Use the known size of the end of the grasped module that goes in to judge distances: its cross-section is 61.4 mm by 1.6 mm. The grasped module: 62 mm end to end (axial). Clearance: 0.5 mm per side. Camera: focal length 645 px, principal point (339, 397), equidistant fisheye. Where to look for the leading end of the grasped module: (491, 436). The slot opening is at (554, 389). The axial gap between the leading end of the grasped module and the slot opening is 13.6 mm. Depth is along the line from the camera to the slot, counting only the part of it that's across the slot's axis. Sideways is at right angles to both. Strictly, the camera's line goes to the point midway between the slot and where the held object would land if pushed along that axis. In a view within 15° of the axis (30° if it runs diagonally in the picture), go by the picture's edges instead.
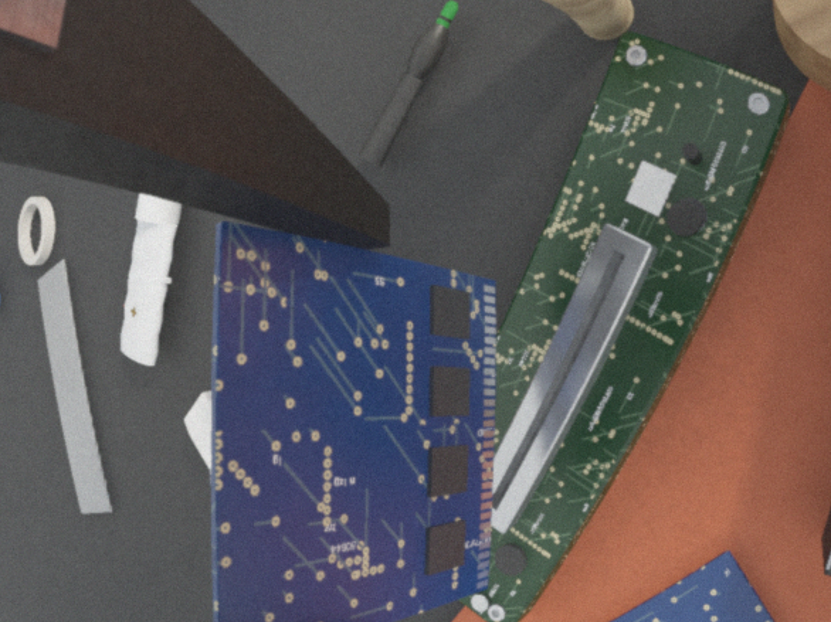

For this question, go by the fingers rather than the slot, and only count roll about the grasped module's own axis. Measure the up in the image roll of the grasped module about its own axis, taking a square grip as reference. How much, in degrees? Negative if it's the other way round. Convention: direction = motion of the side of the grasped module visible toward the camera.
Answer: -1
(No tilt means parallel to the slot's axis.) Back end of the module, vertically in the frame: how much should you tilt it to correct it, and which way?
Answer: 10°, down
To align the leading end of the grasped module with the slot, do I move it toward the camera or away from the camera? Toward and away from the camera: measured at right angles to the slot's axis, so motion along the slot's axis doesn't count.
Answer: toward
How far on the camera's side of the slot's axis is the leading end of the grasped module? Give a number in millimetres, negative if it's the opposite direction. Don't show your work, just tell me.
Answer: -10.7
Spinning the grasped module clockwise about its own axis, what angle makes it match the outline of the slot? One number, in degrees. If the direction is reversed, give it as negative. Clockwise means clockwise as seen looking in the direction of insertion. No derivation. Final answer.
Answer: 31
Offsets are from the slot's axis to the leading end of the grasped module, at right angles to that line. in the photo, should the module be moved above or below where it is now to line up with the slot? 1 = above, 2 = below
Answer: 1
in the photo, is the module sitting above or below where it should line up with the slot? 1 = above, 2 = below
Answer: 2
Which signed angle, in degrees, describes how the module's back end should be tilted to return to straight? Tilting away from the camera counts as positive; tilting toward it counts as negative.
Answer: -6°
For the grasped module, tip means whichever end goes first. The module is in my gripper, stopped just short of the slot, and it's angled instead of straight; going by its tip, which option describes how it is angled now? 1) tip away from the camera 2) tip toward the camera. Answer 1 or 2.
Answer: 2
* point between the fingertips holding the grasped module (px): (372, 446)
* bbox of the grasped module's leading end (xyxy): [482, 286, 496, 583]
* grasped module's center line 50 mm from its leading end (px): (286, 450)
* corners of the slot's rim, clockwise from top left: (614, 250), (625, 256), (496, 510), (488, 504)
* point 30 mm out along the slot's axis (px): (493, 410)
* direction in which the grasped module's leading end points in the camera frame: [0.75, 0.01, 0.67]
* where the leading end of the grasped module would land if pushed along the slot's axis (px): (518, 425)
